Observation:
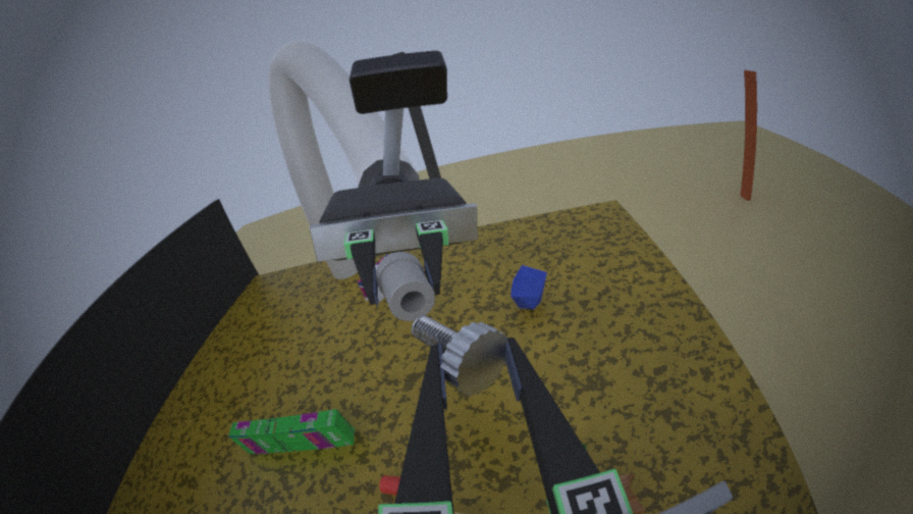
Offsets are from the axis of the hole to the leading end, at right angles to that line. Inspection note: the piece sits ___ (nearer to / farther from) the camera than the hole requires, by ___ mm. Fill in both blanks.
Farther from, 3.5 mm
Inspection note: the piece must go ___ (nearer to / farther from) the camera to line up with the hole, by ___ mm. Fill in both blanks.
Nearer to, 3.5 mm
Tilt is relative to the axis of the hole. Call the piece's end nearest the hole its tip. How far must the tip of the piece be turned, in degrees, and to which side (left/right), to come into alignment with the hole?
22 degrees, right
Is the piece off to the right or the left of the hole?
It's off to the left.
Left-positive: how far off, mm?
1.5 mm
